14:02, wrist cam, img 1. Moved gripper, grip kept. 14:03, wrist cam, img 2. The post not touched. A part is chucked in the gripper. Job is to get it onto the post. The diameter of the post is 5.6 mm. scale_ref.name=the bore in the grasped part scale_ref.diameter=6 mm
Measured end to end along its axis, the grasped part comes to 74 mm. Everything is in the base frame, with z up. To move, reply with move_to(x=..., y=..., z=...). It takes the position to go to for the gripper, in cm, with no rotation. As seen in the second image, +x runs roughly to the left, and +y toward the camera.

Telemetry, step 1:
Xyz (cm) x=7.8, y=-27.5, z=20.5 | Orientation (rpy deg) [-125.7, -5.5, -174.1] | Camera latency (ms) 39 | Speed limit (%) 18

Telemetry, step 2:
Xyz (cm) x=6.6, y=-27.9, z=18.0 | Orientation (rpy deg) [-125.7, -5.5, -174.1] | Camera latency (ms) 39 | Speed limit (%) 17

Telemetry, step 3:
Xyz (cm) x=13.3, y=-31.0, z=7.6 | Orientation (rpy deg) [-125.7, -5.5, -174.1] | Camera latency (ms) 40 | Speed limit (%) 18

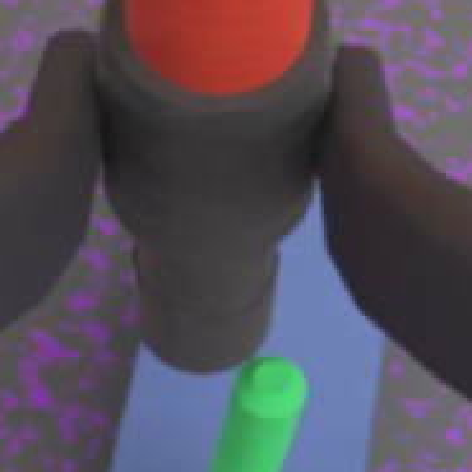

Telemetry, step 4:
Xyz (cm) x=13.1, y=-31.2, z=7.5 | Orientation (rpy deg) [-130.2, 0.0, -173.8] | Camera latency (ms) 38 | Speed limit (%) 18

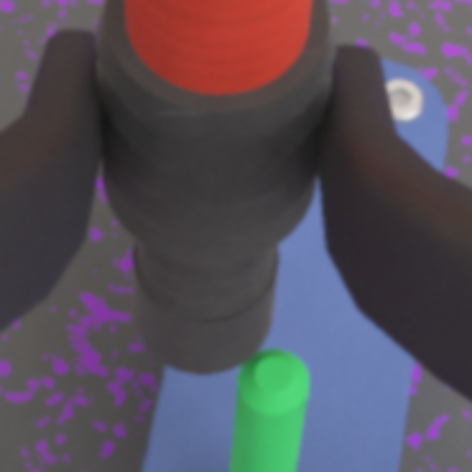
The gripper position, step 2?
x=6.6, y=-27.9, z=18.0

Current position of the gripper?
x=13.1, y=-31.2, z=7.5
